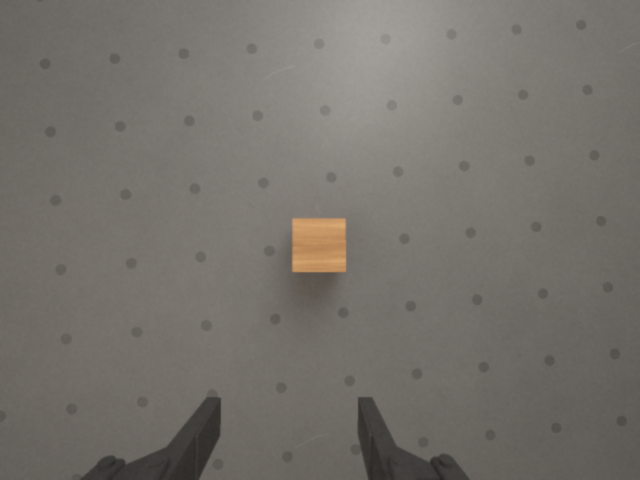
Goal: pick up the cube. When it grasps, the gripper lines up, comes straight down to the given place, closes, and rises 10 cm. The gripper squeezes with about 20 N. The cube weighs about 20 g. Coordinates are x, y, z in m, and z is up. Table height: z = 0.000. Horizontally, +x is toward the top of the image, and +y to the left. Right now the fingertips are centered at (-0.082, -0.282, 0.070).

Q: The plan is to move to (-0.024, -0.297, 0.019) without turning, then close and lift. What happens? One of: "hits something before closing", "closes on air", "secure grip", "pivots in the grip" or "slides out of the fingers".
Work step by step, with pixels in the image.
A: Open fingertips: (271, 277) and (368, 278)
Their height above the table: 0.019 m
Way in: clear.
The fingers overlap it by 0.013 m from their tips.
Width at the pads: 0.031 m
Once gripped, the pads press on it head-on.
Weight: about 20 g
Center of mass: (318, 245), 0.015 m horizontally from the middle of where it's gripped
The pads can hold that.
Answer: secure grip

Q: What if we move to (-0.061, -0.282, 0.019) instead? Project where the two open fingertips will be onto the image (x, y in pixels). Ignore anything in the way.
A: (247, 335) and (345, 335)

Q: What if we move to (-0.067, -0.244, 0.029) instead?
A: (180, 351) and (285, 351)

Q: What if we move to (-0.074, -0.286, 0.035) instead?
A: (248, 365) and (355, 365)

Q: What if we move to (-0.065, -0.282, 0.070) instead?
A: (221, 379) and (357, 379)

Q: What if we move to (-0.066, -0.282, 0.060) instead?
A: (227, 370) and (354, 371)

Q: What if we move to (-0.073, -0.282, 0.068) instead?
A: (222, 393) and (356, 393)

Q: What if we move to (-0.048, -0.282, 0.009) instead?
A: (250, 311) and (343, 311)
